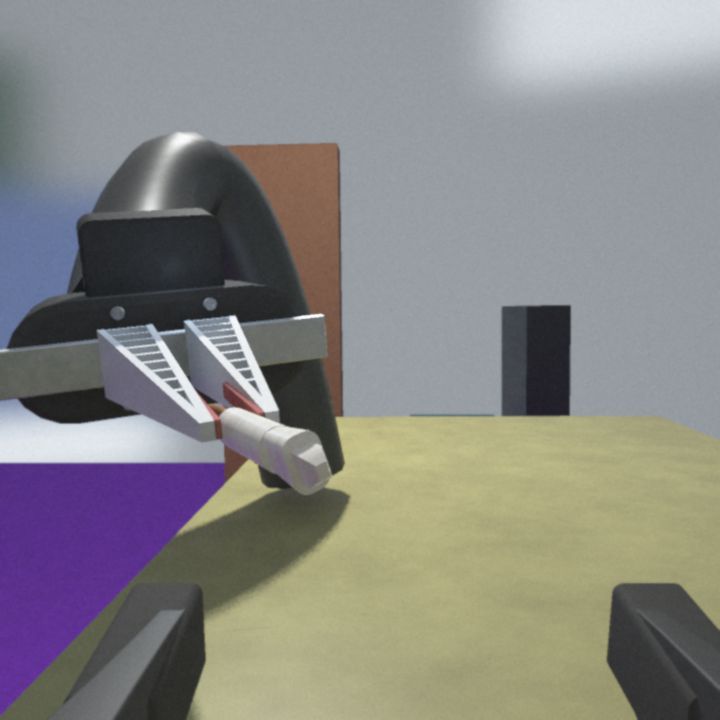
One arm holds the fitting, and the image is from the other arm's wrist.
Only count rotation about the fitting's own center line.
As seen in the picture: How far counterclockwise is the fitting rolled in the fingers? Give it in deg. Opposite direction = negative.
14
